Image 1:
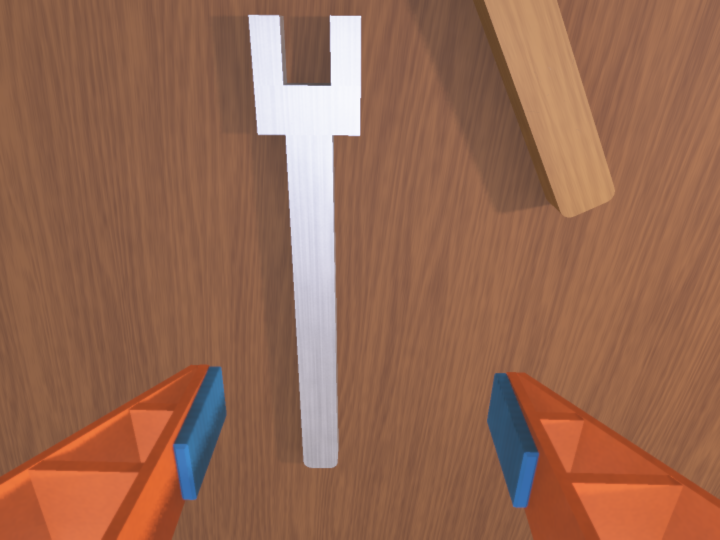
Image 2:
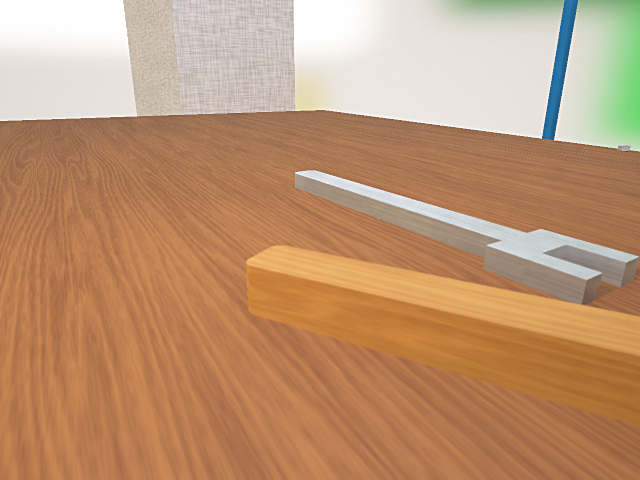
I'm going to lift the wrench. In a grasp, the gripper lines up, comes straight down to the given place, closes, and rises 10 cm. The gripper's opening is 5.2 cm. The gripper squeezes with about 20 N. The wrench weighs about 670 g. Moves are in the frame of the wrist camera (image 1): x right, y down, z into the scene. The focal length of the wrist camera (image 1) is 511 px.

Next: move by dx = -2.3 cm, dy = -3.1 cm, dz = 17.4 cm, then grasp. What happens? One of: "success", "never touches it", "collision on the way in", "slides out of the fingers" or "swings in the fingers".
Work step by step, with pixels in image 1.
Open fingertips: (267, 256) and (365, 258)
Their height above the table: 0.9 cm
Way in: clear.
The fingers overlap it by 0.4 cm from their tips.
Width at the pads: 2.1 cm
Once gripped, the pads press on it head-on.
Weight: about 670 g
Center of mass: (314, 262), 0.4 cm horizontally from the middle of where it's gripped
The pads can hold that.
Answer: success
